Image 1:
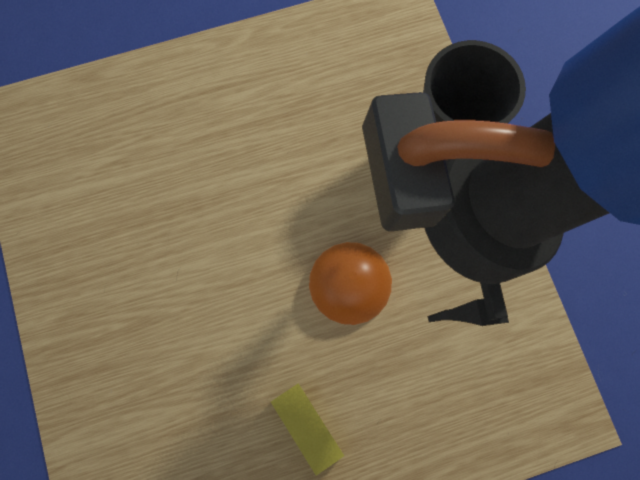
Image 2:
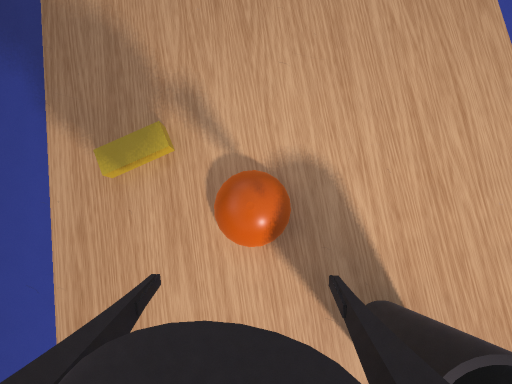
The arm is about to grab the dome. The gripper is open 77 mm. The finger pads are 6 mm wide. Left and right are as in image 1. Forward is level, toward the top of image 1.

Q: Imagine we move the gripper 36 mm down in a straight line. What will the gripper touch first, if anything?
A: Nothing
